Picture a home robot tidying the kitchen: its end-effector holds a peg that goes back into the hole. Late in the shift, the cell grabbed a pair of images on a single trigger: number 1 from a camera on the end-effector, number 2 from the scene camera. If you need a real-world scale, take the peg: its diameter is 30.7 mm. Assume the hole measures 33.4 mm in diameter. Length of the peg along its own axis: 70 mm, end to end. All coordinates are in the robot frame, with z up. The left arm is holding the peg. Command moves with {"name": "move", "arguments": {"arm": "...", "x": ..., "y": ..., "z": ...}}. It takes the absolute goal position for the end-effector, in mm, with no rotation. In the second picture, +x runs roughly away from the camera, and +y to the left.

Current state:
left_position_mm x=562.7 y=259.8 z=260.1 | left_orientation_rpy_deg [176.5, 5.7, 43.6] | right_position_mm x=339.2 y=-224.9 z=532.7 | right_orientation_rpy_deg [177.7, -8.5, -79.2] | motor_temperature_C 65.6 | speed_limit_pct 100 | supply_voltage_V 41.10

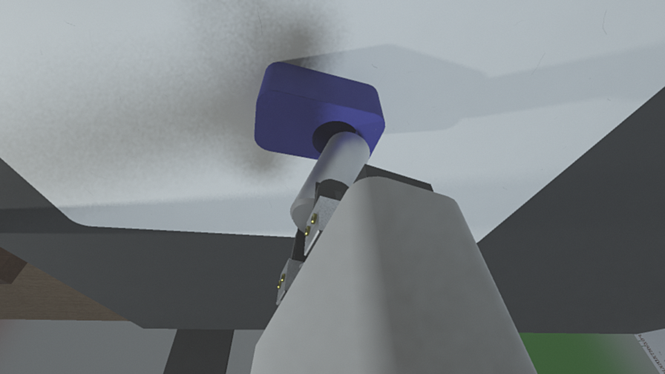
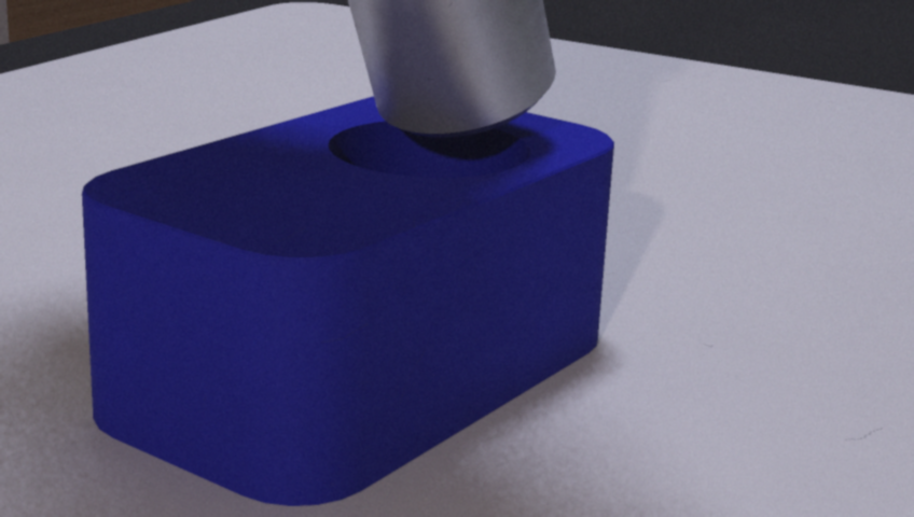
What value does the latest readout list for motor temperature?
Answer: 65.6 C
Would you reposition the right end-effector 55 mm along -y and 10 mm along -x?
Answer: {"name": "move", "arguments": {"arm": "right", "x": 329.2, "y": -279.9, "z": 532.7}}
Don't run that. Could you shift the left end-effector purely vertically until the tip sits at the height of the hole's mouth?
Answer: {"name": "move", "arguments": {"arm": "left", "x": 562.7, "y": 259.8, "z": 253.1}}
